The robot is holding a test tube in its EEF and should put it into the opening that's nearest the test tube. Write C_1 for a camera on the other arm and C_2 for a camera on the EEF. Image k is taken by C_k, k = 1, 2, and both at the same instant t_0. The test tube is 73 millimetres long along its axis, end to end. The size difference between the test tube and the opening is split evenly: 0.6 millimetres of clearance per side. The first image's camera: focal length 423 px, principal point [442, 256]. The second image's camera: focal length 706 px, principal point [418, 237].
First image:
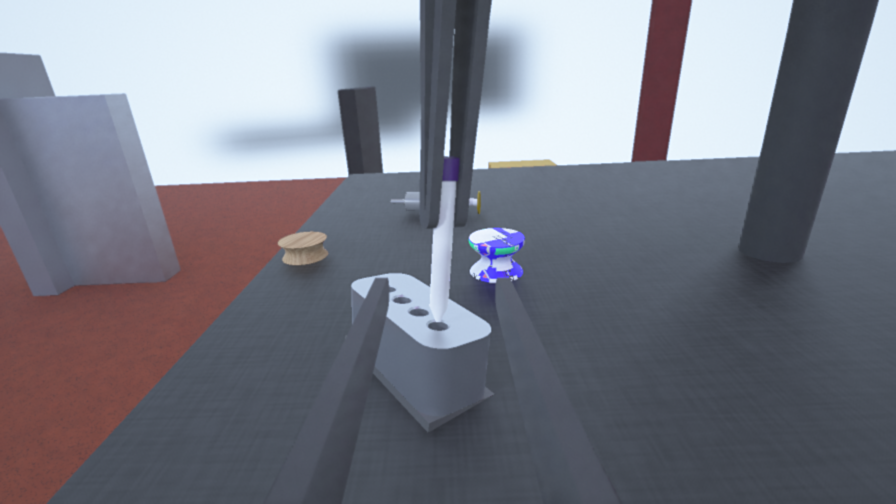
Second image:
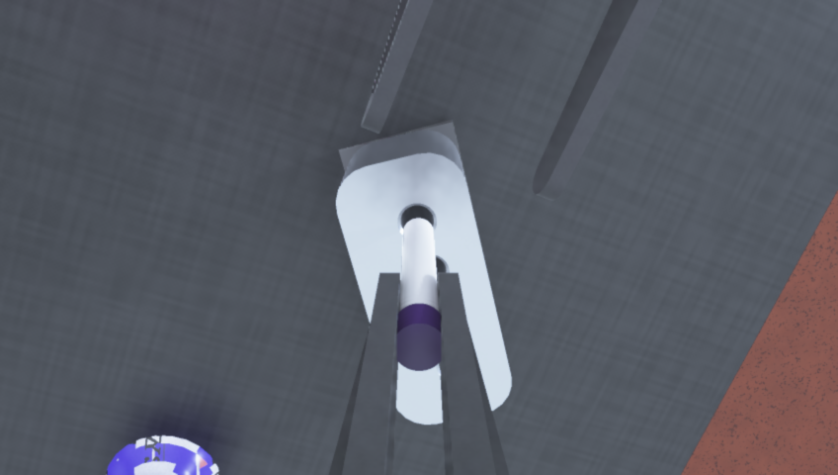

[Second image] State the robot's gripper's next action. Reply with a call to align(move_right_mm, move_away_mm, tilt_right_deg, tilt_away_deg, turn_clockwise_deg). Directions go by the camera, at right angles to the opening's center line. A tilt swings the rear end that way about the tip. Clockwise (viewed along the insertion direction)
align(-0.3, 0.1, 0, 0, 0)
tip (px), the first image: [437, 321]
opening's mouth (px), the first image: [438, 324]
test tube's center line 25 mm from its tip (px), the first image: [440, 269]
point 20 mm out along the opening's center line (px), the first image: [440, 284]
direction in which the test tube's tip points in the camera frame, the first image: [-0.06, 0.95, 0.32]
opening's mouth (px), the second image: [417, 222]
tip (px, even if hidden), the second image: [418, 224]
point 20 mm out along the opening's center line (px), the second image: [417, 246]
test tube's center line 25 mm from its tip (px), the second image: [418, 255]
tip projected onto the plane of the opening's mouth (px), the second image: [418, 221]
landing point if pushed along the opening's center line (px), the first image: [437, 324]
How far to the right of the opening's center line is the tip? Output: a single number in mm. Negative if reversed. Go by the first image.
-0.3
